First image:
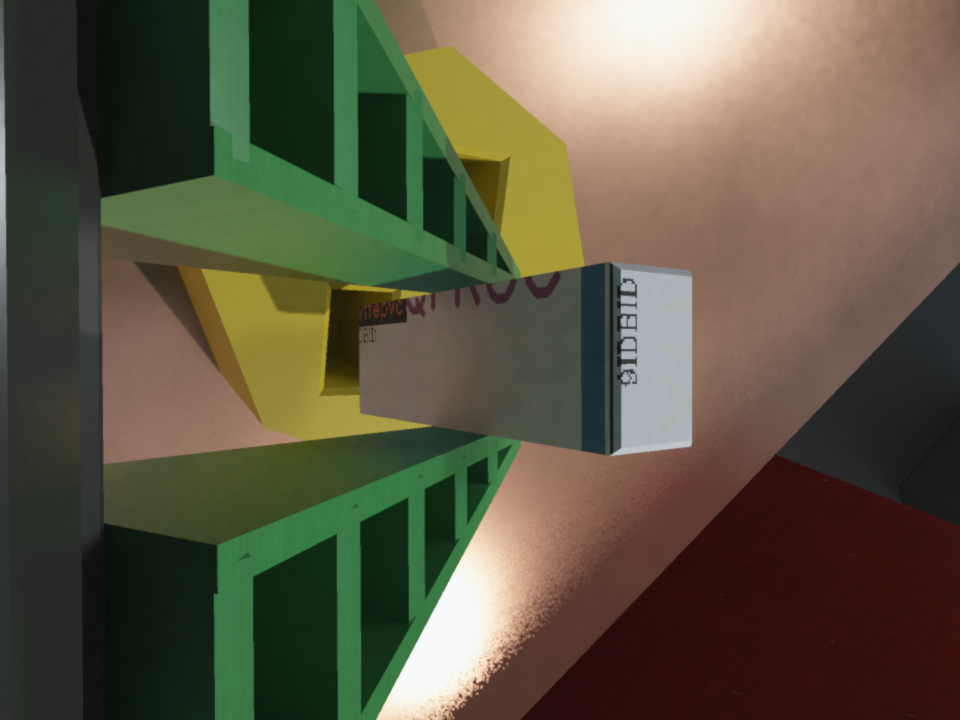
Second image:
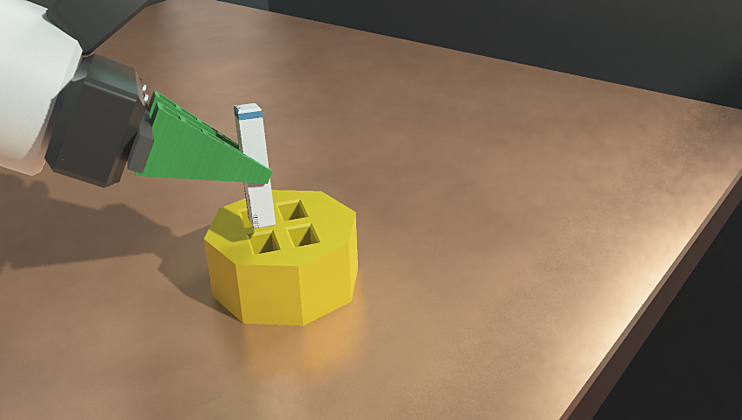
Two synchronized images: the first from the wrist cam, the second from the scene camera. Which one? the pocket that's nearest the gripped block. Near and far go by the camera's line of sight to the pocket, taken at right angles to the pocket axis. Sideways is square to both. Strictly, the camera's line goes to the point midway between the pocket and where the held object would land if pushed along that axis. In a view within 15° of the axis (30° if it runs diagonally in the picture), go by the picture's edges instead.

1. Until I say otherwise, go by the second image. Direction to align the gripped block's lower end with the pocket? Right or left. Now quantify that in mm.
left, 0.5 mm
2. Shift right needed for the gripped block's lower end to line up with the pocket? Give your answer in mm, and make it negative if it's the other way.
-0.5
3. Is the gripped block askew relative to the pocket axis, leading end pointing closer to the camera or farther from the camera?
closer
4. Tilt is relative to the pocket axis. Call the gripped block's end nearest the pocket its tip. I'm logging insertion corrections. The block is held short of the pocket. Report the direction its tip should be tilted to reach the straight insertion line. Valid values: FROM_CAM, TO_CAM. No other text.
FROM_CAM
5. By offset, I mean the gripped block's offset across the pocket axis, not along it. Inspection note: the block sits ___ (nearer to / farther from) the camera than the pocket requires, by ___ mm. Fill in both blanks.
Nearer to, 0.7 mm
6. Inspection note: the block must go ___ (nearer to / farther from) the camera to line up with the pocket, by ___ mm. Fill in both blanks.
Farther from, 0.7 mm
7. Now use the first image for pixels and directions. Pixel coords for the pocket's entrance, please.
[360, 340]
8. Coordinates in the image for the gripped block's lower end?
[388, 359]
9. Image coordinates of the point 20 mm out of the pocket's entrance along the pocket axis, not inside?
[410, 368]
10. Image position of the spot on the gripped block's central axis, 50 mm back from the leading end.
[609, 358]
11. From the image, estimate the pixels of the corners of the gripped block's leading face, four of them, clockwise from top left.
[361, 311], [413, 313], [414, 406], [362, 408]
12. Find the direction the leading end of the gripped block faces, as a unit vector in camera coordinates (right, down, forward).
[-0.55, -0.01, 0.84]
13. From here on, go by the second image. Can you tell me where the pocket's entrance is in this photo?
[263, 241]
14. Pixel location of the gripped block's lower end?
[262, 222]
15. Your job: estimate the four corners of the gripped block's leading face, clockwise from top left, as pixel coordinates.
[250, 219], [268, 216], [274, 225], [254, 228]
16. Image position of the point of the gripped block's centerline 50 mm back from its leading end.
[248, 119]
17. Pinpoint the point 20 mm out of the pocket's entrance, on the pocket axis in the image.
[259, 206]
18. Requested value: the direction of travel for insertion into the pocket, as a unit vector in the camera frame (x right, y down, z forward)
[0.03, 0.86, 0.51]
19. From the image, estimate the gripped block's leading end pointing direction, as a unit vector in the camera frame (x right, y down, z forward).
[0.08, 0.95, 0.29]
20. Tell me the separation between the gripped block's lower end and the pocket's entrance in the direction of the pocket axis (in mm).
11.2 mm
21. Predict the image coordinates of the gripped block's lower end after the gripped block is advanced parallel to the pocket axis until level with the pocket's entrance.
[264, 242]
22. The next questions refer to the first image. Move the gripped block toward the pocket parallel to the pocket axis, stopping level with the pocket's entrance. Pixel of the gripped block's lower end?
[362, 345]
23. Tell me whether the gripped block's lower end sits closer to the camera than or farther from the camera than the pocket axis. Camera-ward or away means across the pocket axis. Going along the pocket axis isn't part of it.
farther
